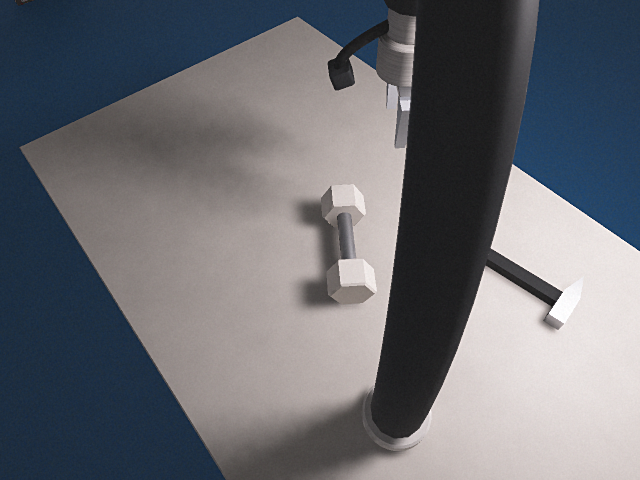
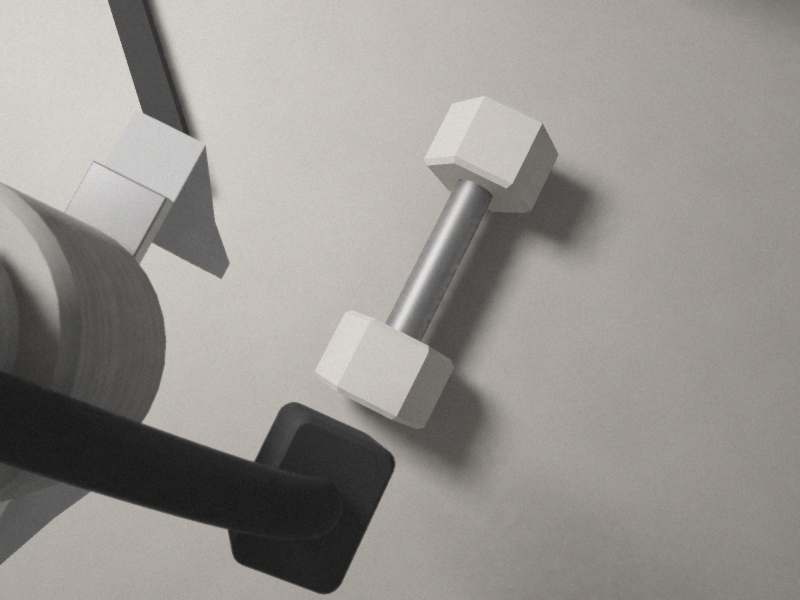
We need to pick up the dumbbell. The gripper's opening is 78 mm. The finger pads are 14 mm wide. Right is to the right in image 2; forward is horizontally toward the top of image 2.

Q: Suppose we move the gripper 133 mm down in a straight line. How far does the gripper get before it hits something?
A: All the way
